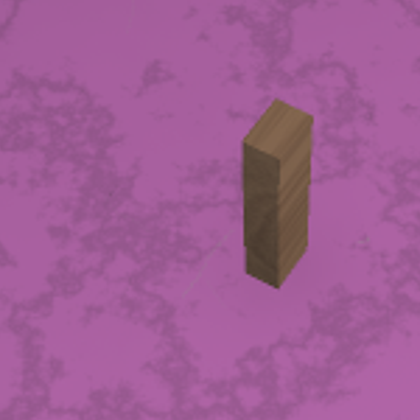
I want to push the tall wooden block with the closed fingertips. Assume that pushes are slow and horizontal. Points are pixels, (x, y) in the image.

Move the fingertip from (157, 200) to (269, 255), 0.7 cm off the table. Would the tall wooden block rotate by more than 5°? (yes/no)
yes
